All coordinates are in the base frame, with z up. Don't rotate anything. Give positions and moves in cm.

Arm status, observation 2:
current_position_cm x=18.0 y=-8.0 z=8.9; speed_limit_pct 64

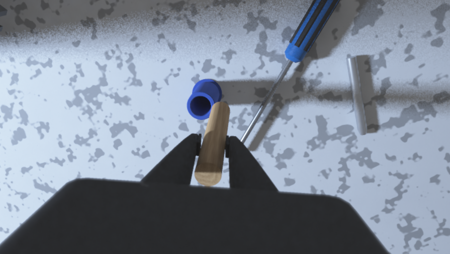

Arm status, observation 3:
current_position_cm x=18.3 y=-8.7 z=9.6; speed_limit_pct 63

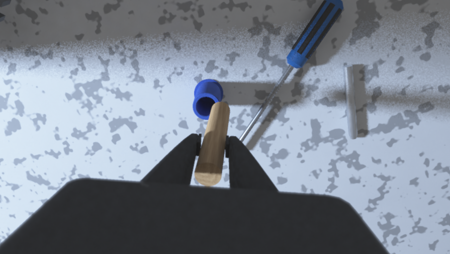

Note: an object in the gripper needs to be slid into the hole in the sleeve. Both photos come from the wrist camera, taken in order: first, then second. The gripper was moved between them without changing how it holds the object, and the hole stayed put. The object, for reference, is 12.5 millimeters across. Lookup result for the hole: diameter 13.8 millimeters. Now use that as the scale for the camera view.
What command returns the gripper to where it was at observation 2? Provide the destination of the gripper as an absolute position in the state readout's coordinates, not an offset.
x=18.0 y=-8.0 z=8.9
